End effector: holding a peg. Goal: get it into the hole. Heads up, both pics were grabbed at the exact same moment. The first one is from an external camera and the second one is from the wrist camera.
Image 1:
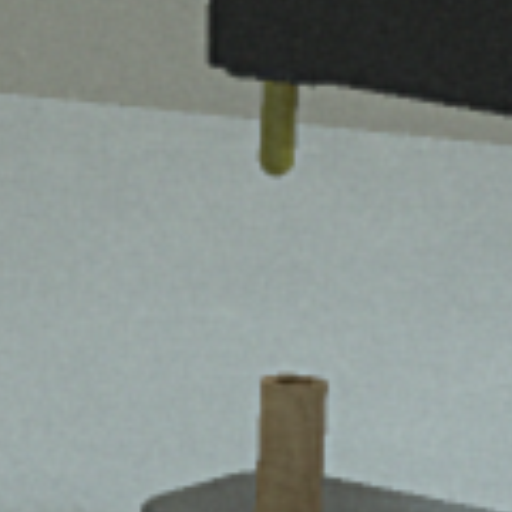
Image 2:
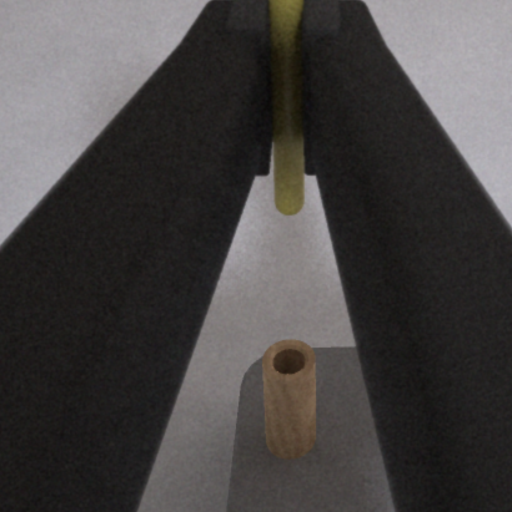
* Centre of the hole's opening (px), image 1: (294, 380)
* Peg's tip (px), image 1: (275, 176)
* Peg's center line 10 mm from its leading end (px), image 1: (279, 110)
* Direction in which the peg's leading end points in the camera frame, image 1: [-0.05, 0.98, 0.21]
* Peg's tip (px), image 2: (289, 212)
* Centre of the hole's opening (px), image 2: (288, 359)
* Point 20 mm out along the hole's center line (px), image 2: (286, 279)
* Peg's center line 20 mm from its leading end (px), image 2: (288, 117)
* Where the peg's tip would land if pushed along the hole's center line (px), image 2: (292, 337)
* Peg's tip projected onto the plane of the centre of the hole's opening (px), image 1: (266, 374)
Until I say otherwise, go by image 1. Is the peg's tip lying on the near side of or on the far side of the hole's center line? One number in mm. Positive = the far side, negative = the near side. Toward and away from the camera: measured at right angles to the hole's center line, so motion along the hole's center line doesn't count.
3.6
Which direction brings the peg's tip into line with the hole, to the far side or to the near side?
Near side
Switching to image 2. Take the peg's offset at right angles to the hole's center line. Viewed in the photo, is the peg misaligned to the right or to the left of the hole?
Right
